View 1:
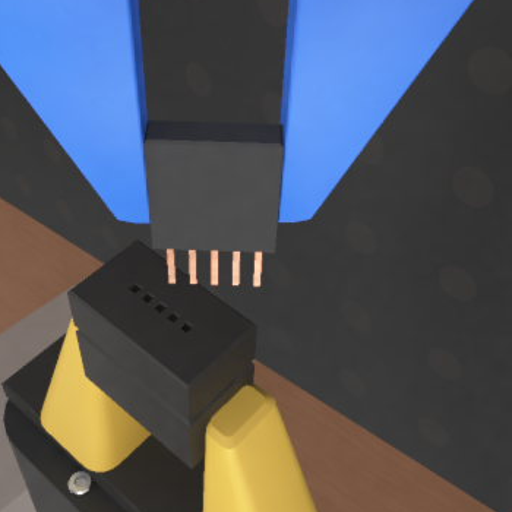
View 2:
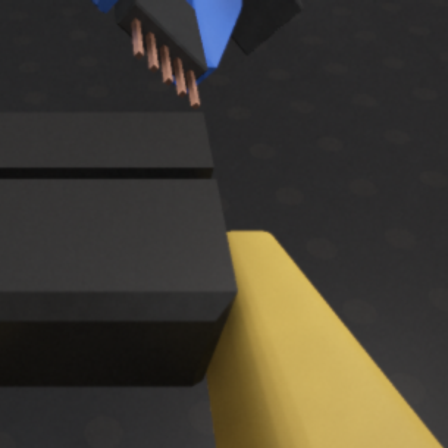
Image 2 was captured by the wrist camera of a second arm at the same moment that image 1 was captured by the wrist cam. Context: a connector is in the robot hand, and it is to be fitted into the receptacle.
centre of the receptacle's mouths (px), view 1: (160, 307)
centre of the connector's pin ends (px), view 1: (214, 281)
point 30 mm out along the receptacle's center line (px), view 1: (146, 145)
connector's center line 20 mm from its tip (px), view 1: (214, 158)
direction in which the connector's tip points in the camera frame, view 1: [-0.01, 0.69, 0.72]
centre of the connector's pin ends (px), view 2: (168, 81)
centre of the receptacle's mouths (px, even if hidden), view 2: (79, 167)
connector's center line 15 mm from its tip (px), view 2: (159, 17)
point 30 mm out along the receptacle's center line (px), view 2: (79, 21)
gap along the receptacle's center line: 15.1 mm
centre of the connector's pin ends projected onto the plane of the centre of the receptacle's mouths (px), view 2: (180, 164)
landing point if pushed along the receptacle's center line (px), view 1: (214, 353)
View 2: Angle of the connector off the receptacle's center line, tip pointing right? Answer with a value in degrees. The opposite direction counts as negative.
0
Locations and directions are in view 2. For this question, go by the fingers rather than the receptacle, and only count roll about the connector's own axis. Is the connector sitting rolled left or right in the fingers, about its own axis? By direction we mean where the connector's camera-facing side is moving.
left
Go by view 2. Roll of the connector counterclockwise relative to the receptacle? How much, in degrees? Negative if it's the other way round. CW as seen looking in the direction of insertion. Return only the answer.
+40
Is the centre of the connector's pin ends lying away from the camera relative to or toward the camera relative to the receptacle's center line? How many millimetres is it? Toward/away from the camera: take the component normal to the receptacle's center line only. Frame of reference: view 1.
toward, 8.2 mm
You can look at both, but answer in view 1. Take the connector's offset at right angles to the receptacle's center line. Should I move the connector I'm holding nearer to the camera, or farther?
I should move it farther.
